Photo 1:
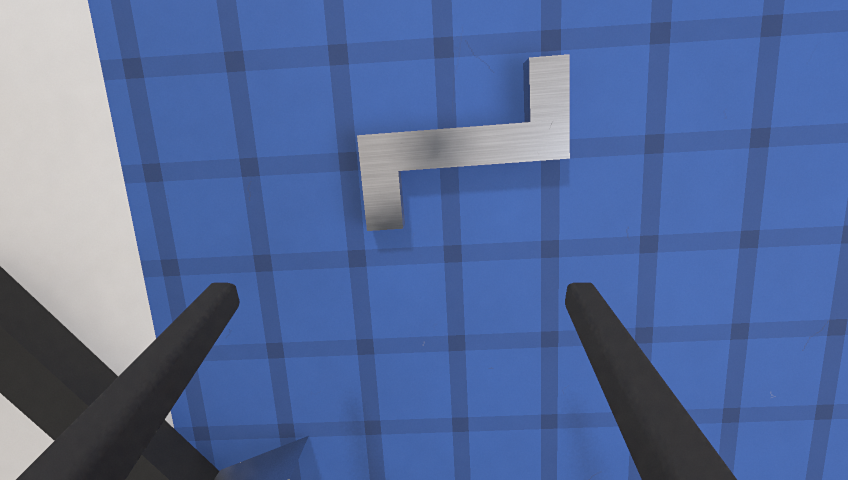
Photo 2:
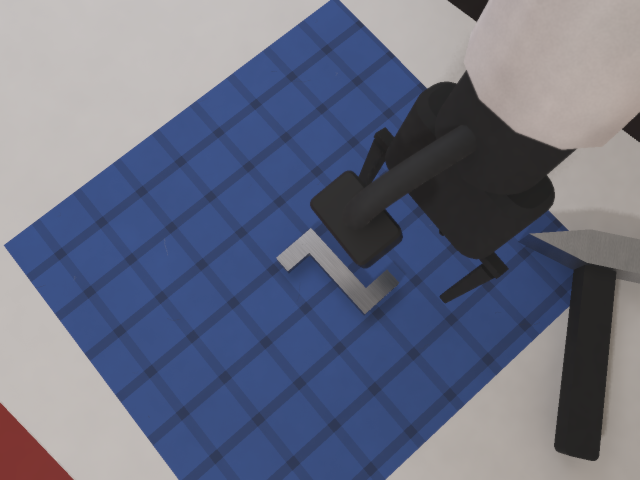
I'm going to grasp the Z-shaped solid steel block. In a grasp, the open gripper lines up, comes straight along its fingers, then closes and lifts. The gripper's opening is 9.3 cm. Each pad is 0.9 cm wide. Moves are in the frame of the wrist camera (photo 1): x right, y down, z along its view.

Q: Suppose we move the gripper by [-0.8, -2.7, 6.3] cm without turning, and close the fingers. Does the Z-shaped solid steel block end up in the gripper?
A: Yes
